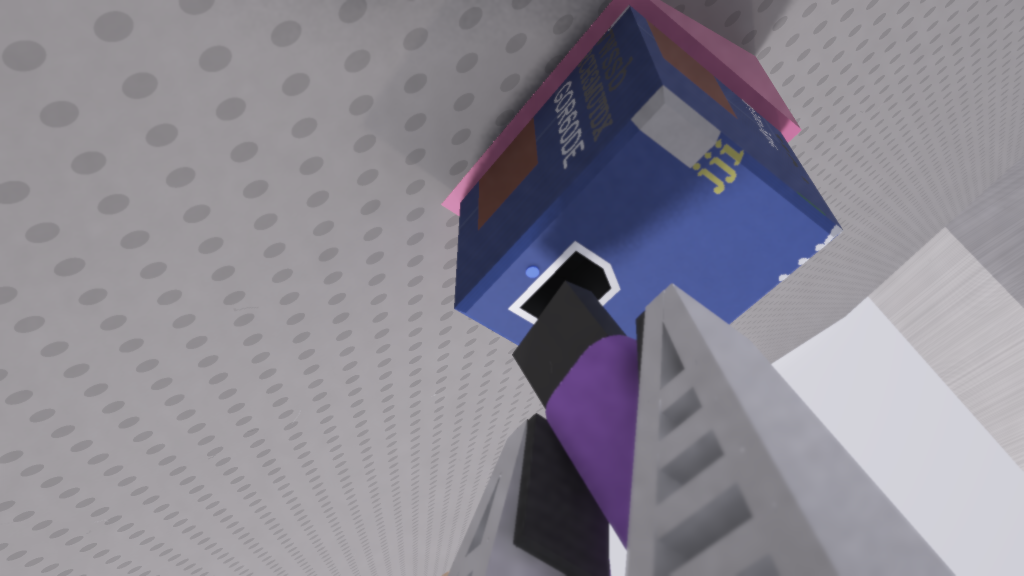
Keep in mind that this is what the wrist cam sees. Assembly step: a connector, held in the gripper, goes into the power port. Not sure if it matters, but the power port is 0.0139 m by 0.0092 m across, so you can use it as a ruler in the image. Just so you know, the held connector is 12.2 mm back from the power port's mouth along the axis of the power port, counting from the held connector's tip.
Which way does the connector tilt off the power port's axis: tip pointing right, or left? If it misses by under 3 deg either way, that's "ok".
Left

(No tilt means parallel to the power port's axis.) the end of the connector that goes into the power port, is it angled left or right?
left

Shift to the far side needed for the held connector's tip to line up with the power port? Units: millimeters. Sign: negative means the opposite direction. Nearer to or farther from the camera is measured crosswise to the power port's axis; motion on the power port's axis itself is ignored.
4.2

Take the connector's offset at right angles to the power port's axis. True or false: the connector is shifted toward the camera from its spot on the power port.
True

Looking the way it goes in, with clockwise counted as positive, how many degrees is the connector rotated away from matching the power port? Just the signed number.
-2

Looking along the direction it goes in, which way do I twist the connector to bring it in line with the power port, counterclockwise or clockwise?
Twist it 2° clockwise.

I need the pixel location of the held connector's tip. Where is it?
x=559, y=325

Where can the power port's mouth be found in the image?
x=569, y=293

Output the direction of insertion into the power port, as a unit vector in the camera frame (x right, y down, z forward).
[-0.02, -0.61, 0.79]

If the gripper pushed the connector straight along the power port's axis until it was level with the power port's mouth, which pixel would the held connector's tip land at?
x=553, y=273

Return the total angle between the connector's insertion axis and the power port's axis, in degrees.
21 deg
